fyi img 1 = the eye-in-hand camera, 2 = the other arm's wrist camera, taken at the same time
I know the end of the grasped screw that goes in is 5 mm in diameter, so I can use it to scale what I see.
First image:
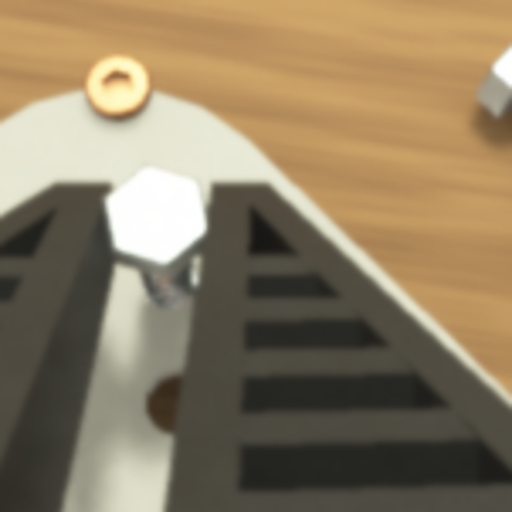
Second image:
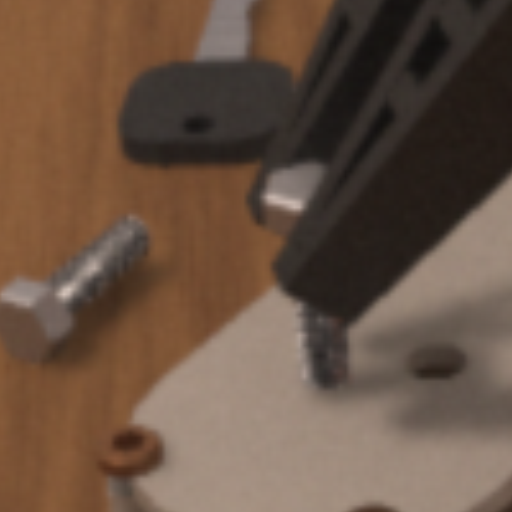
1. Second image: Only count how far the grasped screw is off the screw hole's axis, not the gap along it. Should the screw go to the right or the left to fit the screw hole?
It should go to the right.
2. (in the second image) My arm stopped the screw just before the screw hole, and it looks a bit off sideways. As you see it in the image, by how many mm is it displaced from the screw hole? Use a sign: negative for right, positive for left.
+10 mm
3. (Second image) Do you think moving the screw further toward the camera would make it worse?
Yes
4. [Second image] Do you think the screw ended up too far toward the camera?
Yes
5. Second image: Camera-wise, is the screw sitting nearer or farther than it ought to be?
nearer
